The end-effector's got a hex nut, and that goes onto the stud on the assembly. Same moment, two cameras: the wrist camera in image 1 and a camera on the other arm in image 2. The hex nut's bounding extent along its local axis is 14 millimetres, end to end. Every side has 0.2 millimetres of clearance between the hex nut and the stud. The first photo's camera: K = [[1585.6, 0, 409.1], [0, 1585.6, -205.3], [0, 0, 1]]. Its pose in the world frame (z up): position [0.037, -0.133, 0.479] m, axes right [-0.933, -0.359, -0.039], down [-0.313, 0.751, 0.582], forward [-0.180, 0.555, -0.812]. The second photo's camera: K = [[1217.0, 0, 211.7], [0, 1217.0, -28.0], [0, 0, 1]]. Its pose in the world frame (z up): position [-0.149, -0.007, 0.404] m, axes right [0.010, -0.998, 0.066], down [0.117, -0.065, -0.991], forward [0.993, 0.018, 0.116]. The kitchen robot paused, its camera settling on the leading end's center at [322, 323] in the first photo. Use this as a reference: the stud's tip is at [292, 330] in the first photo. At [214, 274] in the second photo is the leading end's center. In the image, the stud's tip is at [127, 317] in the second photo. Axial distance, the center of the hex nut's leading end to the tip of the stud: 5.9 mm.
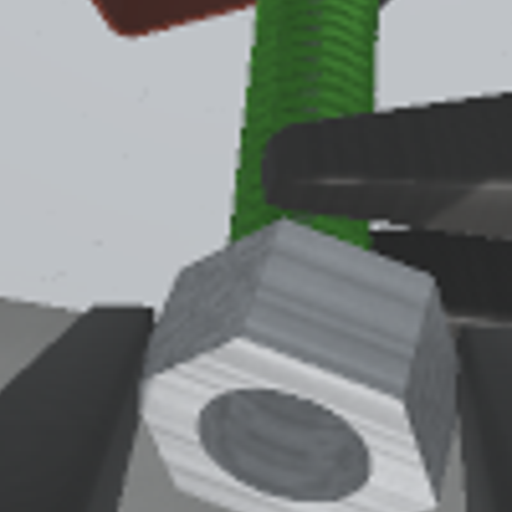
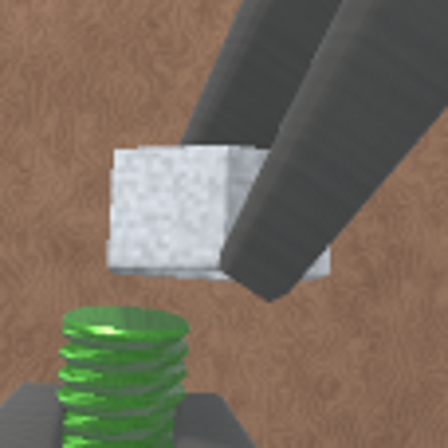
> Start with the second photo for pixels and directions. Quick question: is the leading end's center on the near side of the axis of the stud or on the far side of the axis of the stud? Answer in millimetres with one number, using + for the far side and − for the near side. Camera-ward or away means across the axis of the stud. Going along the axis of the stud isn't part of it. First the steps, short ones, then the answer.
The second photo: leading end at [214, 274], stud at [127, 317]
The first photo: leading end at [322, 323], stud at [292, 330]
Let g be the gap along the axis, d the offset away from the second photo's camera, and s the offset to the right in the second photo
s ≈ 10.2 mm
In the second photo it looks 5.7 mm out along the axis: 0.98 g + 0.19 d - 0.01 s = 5.7
In the first photo it looks 2.8 mm across the axis (right is positive): -0.97 d + 0.24 s = 2.8
Solving: g = 6.0 mm, d = -0.4 mm
Answer: -0.4

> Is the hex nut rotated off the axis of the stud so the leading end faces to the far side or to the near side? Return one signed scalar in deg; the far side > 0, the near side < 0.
-12

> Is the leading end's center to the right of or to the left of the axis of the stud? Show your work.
Leading end at [214, 274], stud at [127, 317]
Gap along the axis ≈ 5.9 mm
Pushed straight on, it lands at [210, 324]
Its miss has a component of 84.1 px right
Scale that way ≈ 8.28 px/mm
Offset = 84.1 / 8.28 = 10.2 mm
Answer: Right

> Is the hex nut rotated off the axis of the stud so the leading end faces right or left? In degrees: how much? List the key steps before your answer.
Leading end at [214, 274]
10 mm back along its center line: [217, 191]
If it were straight, that would be at [220, 191]
The difference has a component of 2.9 px left
At about 8.15 px/mm, that's 2.9 / 8.15 = 0.4 mm
Its rear end leans asin(0.4 / 10) = 2° that way, so its leading end points right
Answer: Right, 2°
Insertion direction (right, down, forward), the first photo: [0.01, -0.59, 0.81]
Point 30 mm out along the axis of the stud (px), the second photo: [146, 69]
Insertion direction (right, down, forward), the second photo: [-0.07, 0.99, -0.09]
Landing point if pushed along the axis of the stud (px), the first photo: [325, 272]

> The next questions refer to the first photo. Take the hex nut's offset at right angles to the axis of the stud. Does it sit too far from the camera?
No.

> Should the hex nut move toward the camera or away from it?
away

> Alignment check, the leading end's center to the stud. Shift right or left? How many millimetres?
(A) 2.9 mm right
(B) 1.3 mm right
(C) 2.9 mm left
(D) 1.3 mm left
C

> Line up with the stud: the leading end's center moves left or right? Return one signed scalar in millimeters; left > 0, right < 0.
2.9
